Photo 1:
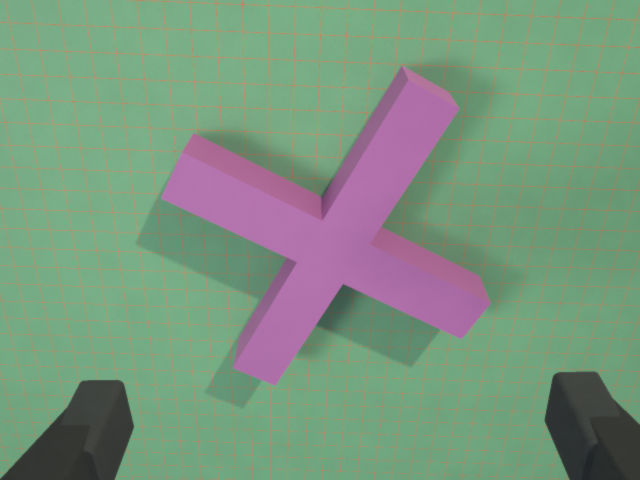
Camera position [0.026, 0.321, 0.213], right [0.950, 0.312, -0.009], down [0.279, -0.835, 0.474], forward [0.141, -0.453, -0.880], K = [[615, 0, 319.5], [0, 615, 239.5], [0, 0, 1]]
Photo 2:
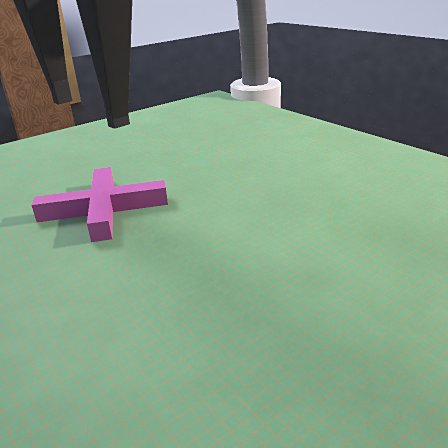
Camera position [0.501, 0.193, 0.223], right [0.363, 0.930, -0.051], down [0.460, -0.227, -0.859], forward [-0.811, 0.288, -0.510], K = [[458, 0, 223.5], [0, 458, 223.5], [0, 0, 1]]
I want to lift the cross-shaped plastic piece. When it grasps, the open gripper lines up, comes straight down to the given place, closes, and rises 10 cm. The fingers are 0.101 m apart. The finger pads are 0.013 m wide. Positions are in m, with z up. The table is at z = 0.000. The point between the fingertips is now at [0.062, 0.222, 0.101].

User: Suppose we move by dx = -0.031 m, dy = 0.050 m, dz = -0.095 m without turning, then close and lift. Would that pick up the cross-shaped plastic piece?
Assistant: No.

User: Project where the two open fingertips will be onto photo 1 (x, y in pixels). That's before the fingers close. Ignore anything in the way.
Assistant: [143, 74] and [446, 66]

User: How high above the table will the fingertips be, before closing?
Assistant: 0.006 m

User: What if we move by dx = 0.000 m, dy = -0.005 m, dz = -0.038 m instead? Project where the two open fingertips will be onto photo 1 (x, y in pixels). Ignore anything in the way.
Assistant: [162, 326] and [499, 320]
